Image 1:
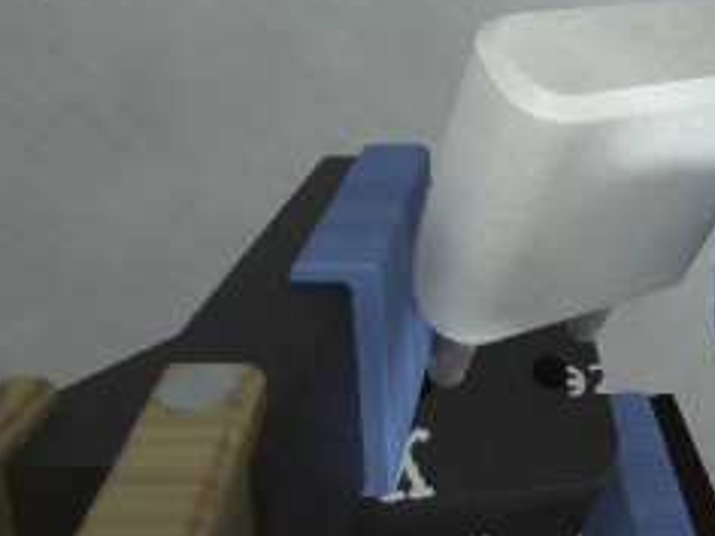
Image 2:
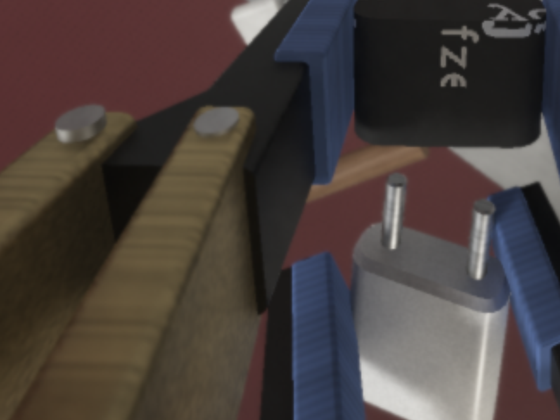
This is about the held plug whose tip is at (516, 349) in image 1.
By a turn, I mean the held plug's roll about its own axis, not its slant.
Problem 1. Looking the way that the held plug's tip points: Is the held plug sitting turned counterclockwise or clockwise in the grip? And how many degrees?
29° counterclockwise

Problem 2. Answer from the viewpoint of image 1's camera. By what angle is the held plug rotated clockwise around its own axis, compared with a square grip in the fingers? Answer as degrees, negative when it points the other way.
-29
